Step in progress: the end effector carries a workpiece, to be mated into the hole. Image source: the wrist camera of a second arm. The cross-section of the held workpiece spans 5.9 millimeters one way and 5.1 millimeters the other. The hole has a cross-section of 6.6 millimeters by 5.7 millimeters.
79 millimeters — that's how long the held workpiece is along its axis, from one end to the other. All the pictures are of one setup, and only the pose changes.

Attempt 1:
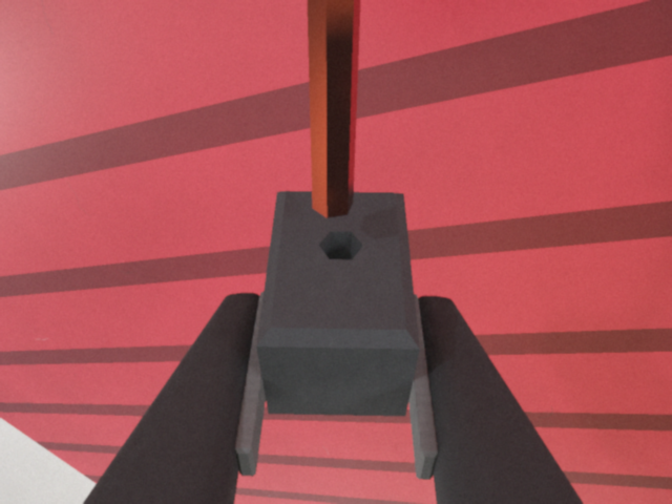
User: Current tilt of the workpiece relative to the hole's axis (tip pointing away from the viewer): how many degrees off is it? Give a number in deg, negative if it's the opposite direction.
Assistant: -4
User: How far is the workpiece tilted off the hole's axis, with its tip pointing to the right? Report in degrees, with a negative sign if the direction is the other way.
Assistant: 0
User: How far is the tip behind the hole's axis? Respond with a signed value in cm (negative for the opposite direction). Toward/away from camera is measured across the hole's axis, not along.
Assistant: +0.1
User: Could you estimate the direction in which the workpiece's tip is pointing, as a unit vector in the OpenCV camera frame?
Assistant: [-0.01, 0.73, 0.68]

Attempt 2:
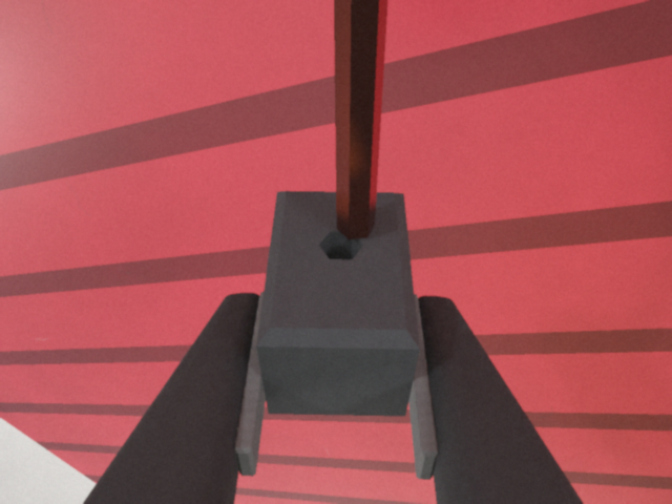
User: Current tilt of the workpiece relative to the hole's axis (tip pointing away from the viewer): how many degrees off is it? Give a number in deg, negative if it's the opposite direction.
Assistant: 0
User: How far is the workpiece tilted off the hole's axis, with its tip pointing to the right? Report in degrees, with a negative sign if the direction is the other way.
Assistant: +1
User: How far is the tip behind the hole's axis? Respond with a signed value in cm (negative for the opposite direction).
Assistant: +0.3
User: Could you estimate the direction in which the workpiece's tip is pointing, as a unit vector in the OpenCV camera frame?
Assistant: [0.01, 0.67, 0.74]

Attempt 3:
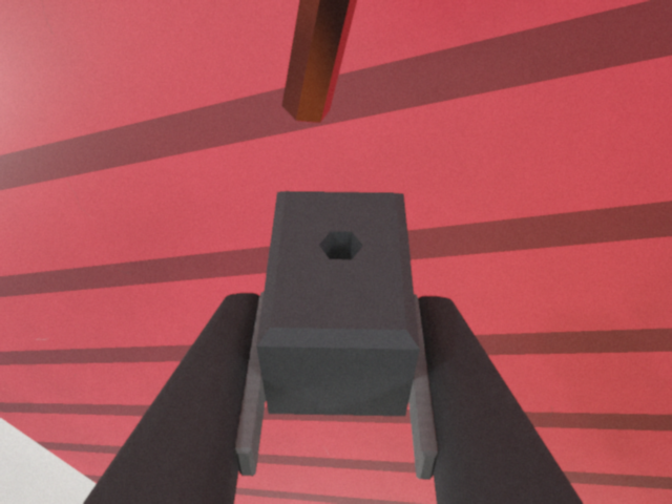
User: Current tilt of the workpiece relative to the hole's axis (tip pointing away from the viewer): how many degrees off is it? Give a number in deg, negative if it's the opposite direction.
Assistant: +4
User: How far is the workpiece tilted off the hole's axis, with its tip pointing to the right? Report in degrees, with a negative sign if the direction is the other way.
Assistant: -12
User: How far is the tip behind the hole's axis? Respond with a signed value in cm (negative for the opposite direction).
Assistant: +0.1
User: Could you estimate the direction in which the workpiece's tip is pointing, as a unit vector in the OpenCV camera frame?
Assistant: [-0.21, 0.62, 0.76]

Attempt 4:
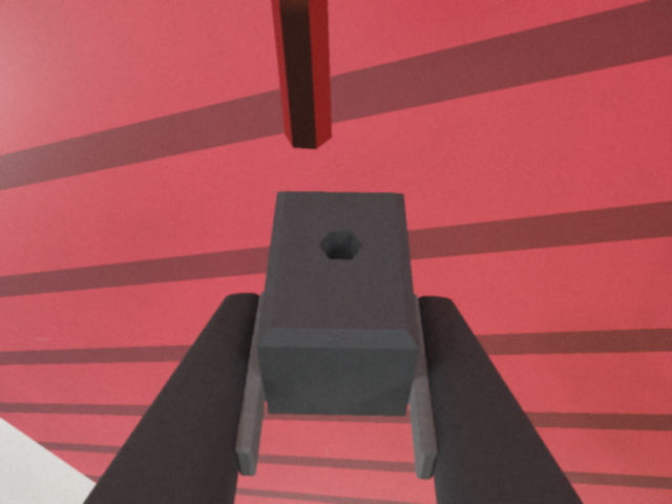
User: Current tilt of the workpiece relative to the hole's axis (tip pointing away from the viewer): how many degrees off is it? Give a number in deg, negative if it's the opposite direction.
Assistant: -1
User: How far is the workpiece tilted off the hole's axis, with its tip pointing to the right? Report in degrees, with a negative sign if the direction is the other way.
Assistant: +2
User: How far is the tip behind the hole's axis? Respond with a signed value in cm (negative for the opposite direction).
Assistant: 0.0
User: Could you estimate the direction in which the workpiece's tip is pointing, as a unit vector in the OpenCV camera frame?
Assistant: [0.02, 0.69, 0.72]
